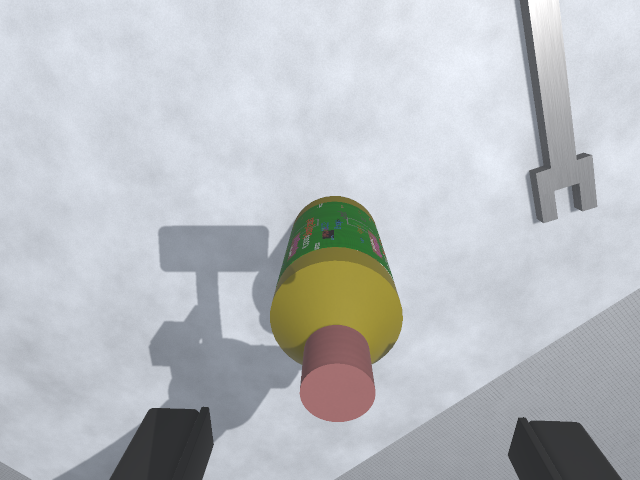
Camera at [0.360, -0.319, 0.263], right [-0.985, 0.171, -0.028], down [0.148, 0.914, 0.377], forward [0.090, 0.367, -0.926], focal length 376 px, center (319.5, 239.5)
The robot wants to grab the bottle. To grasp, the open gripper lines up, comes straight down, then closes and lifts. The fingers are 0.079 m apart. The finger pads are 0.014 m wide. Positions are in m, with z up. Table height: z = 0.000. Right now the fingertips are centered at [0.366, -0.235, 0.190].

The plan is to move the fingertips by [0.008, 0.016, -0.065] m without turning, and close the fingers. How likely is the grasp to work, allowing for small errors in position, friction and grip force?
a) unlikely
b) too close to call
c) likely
c
